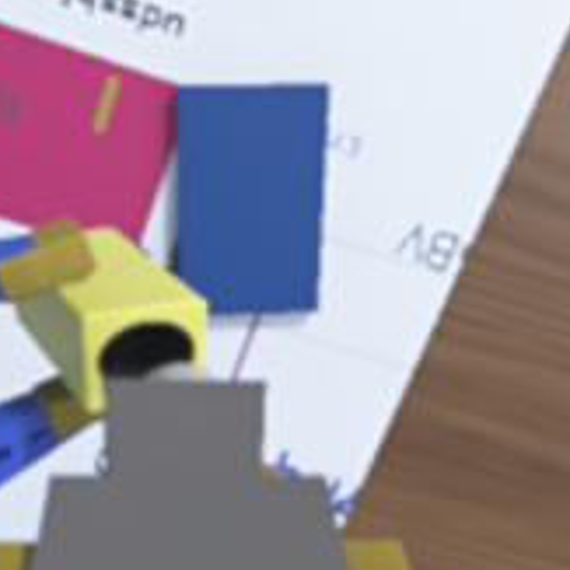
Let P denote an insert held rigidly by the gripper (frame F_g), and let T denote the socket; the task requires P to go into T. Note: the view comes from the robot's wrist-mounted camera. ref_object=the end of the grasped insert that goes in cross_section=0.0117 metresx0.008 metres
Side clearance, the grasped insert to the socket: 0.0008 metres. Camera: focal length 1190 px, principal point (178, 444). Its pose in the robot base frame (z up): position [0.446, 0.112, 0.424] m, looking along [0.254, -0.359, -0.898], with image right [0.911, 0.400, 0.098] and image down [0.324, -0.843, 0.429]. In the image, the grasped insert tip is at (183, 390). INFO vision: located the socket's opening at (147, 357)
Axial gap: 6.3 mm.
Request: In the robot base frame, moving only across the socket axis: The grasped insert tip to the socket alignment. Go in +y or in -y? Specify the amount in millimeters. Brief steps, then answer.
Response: Move right ≈ -2.9 mm, along [0.88, 0.39, -0.27]
Move down in the image ≈ -2.8 mm, along [0.40, -0.92, 0.00]
y: -2.9 × 0.39 + -2.8 × -0.92 = 1.4 mm
Final answer: 1.4 mm +y
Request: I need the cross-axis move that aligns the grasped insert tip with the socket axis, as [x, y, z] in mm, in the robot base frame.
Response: [-3.7, 1.5, 0.8]
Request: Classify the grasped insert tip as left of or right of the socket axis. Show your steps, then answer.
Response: Leading end at (183, 390), socket at (147, 357)
Gap along the axis ≈ 6.3 mm
Pushed straight in, it lands at (167, 373)
Its miss has a component of 19.8 px right
Scale that way ≈ 6.93 px/mm
Offset = 19.8 / 6.93 = 2.9 mm
Final answer: right
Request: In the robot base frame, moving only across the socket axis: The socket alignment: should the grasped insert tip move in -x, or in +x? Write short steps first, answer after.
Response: Move right ≈ -2.9 mm, along [0.88, 0.39, -0.27]
Move down in the image ≈ -2.8 mm, along [0.40, -0.92, 0.00]
x: -2.9 × 0.88 + -2.8 × 0.4 = -3.7 mm
Final answer: -x
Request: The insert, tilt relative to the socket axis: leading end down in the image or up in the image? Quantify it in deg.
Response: 1 deg up
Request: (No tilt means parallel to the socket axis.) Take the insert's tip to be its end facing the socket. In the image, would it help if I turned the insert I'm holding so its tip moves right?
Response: No
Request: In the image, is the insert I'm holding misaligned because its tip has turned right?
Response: Yes
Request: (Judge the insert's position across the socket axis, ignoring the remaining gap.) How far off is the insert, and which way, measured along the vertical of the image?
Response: 2.8 mm toward the bottom
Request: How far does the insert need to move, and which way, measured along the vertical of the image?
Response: 2.8 mm toward the top
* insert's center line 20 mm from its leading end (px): (185, 459)
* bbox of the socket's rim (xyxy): [100, 323, 192, 390]
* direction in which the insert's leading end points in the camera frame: [-0.01, -0.45, 0.89]
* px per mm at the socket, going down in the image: 6.9
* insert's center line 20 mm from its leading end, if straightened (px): (244, 451)
